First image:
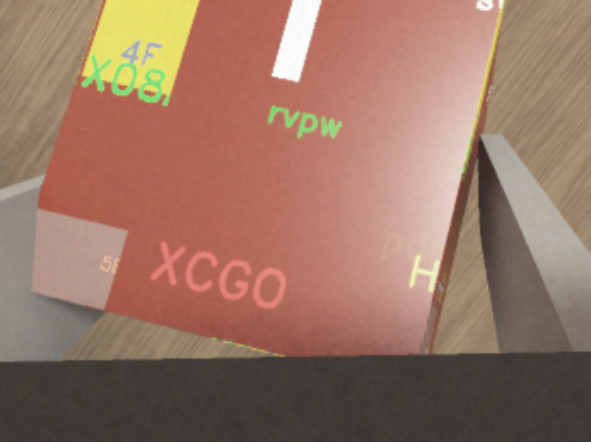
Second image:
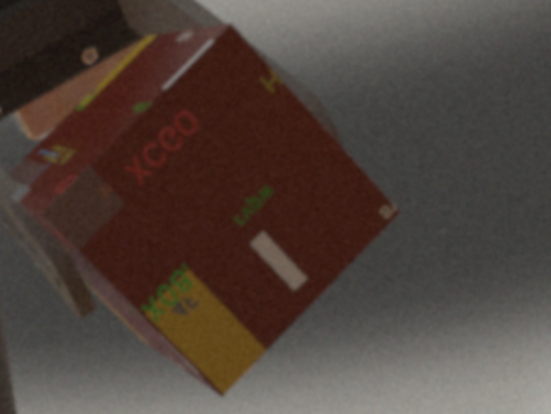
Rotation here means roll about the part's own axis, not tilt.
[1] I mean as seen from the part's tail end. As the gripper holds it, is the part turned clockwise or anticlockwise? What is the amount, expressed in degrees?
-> clockwise, 15°
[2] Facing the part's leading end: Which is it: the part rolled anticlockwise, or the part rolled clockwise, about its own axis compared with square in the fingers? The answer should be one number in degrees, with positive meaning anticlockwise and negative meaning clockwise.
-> 15
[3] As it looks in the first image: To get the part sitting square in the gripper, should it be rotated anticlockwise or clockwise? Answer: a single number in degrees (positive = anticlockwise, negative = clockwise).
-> 15
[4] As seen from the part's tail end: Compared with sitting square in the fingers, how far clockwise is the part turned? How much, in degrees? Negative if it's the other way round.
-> 15
